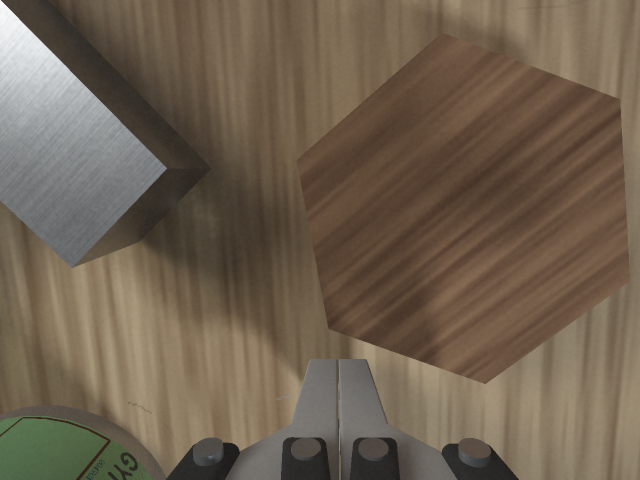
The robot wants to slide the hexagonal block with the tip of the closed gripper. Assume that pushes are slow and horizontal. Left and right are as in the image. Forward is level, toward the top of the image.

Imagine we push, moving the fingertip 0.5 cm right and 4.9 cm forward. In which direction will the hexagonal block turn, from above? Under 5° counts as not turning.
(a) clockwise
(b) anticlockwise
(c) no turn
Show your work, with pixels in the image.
The push goes from (338, 390) to (364, 186).
In the image, it goes mostly up.
The center of mass is at (446, 213). Projected to the push's height, it's at (442, 211).
The push's line passes left of the center of mass.
Pushing up, left of the center of mass, turns it clockwise.
Answer: a
